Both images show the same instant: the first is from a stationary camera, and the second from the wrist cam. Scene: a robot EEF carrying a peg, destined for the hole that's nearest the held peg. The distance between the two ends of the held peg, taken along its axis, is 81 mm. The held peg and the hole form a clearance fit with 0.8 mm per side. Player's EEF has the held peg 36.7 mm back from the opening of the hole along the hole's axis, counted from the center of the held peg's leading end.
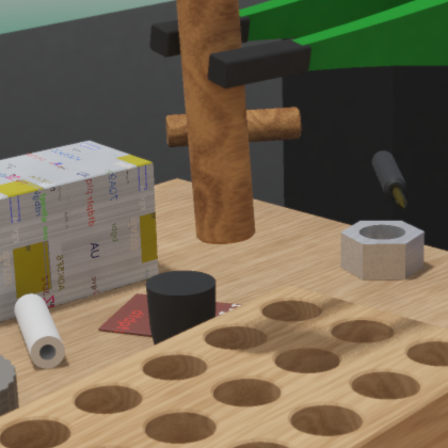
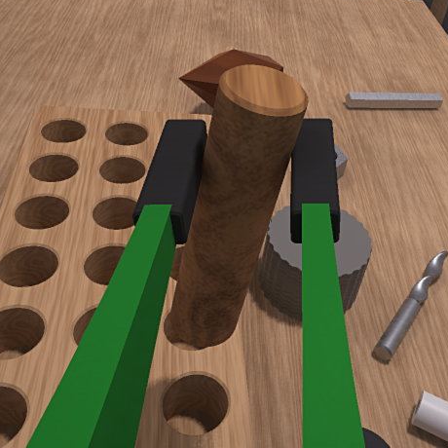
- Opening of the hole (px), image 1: x=235, y=336
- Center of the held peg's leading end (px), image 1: x=226, y=237
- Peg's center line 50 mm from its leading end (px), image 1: x=214, y=86
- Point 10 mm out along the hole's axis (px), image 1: x=235, y=308
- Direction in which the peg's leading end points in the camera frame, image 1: [0.09, 0.96, 0.25]
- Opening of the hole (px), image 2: x=195, y=402
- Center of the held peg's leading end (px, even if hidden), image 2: x=203, y=320
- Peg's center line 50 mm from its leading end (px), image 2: x=237, y=193
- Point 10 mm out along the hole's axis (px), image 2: x=198, y=384
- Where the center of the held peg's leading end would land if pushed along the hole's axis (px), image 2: x=194, y=391
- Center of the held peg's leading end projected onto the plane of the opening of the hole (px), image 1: x=229, y=339
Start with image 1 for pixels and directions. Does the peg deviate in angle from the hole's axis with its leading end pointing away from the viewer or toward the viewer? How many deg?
Toward, 4.3°
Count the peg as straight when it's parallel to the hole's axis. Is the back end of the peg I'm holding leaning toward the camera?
No.
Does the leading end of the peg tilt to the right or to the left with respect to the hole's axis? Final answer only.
Right
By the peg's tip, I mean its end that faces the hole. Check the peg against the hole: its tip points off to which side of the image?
Right
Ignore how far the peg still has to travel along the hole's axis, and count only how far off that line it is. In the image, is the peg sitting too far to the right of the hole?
No
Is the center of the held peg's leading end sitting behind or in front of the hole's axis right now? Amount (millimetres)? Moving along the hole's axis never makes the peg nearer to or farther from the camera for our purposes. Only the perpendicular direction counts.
In front, 3.1 mm
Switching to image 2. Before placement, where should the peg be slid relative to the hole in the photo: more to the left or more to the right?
It should be slid more to the right.
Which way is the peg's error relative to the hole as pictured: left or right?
Left
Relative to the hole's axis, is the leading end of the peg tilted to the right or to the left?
Left
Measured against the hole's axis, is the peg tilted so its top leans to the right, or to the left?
Right
